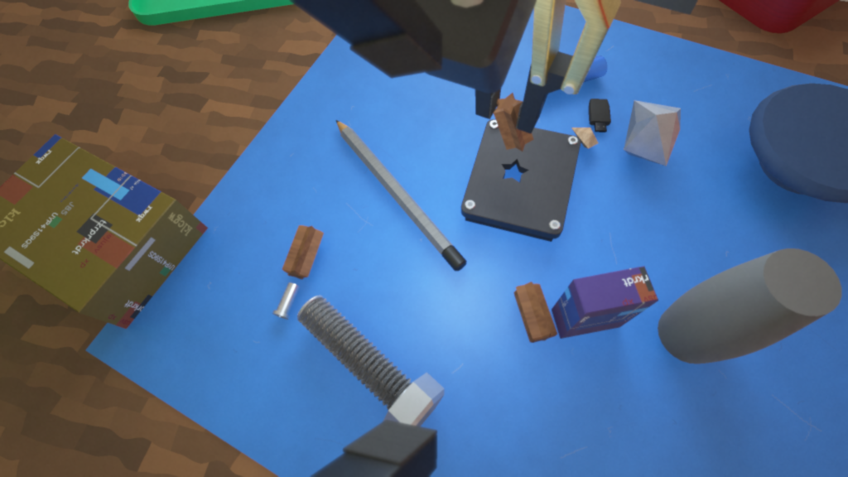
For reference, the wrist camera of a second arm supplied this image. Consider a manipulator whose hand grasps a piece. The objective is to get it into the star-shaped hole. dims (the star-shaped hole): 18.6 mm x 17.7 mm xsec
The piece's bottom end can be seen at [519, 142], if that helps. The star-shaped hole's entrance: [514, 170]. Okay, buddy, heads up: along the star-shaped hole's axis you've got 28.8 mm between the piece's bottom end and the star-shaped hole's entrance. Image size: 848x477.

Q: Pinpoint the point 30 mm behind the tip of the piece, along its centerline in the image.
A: [507, 105]
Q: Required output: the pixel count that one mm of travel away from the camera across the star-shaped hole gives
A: 1.3
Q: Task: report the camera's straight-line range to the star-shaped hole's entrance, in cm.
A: 30.0 cm
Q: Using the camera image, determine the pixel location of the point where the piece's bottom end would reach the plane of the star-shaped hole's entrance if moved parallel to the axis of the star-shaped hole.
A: [513, 169]
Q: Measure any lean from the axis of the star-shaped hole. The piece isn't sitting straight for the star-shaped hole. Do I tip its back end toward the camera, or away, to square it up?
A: Toward
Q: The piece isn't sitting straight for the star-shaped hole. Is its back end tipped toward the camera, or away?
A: Away
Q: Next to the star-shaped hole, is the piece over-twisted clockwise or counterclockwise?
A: clockwise
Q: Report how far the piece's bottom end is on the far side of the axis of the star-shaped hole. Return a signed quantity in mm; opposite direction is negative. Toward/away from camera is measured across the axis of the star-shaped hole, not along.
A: +0.7
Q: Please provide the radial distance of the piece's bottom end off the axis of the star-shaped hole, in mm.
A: 0.9 mm
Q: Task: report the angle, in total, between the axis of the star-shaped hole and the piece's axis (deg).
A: 20°
